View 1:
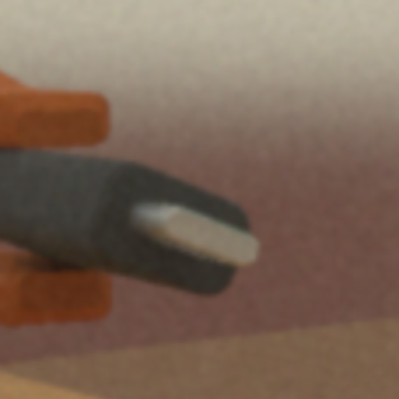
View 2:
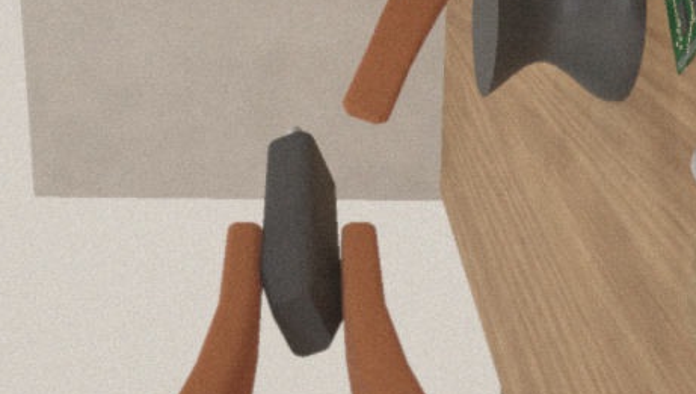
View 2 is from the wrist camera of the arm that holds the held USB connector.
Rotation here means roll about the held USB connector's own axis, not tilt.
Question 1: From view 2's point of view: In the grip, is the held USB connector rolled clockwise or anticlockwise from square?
Anticlockwise
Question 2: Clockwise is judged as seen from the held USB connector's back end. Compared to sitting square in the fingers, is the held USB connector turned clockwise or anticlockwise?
Anticlockwise
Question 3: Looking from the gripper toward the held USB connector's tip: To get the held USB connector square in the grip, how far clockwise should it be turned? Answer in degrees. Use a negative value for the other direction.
23
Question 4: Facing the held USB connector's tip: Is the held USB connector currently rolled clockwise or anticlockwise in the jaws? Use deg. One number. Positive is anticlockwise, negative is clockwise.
-23
